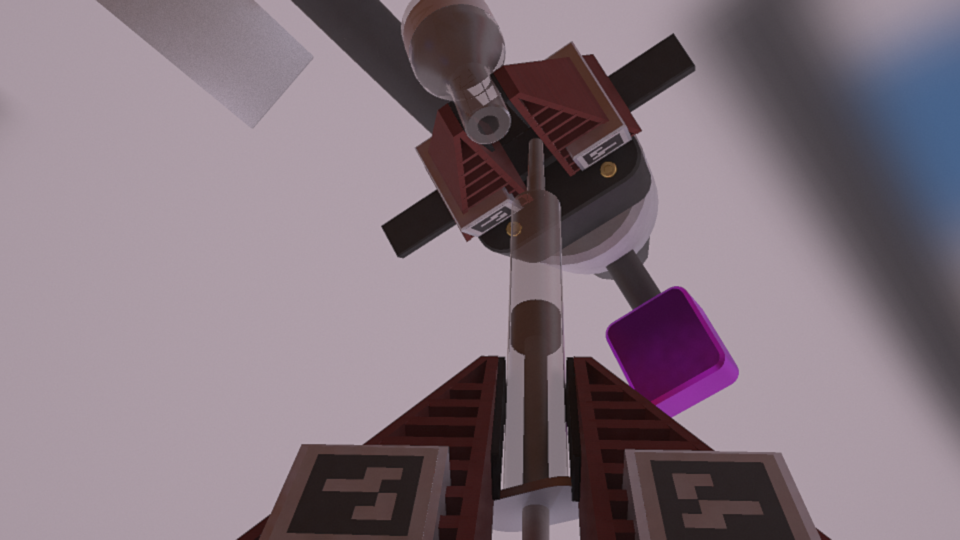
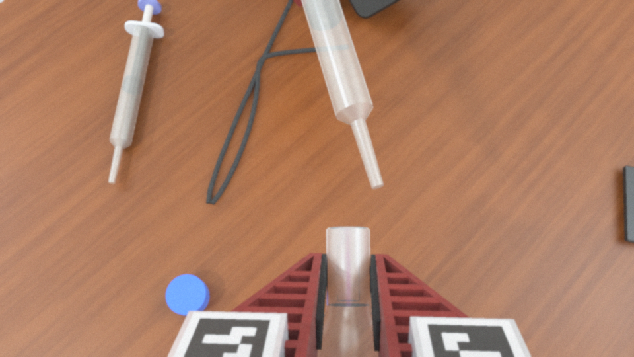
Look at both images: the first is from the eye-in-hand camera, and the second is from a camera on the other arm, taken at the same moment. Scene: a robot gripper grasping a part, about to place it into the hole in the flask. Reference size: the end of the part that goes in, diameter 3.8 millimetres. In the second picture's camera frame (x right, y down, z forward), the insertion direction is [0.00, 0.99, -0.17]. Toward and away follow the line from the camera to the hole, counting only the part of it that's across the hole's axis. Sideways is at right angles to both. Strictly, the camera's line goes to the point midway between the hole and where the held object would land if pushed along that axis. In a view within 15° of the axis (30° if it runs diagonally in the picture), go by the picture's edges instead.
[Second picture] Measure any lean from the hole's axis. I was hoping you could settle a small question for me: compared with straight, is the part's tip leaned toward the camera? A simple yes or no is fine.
Yes
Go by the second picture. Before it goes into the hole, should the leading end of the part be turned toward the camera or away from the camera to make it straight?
away
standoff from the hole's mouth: 10 mm
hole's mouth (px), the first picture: (488, 125)
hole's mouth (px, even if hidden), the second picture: (347, 228)
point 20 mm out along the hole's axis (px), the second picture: (347, 150)
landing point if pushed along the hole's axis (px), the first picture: (523, 119)
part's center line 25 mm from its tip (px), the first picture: (535, 221)
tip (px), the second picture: (377, 186)
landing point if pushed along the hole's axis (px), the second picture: (378, 226)
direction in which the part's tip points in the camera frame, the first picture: [0.05, -0.74, 0.67]
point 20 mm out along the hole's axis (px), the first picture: (511, 178)
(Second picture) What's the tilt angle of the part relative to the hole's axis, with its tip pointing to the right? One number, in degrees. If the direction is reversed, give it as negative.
15
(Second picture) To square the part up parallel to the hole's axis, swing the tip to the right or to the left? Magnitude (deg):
15 degrees left
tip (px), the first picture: (535, 143)
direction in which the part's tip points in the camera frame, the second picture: [0.25, 0.92, -0.29]
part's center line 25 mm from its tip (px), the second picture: (350, 97)
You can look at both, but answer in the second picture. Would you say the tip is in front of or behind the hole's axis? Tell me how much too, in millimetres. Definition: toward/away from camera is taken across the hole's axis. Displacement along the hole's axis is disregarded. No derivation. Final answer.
4 mm in front
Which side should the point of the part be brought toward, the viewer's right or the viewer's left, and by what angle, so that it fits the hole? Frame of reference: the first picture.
The viewer's left, 16°
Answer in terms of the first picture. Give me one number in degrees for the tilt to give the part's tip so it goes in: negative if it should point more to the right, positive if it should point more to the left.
+16°
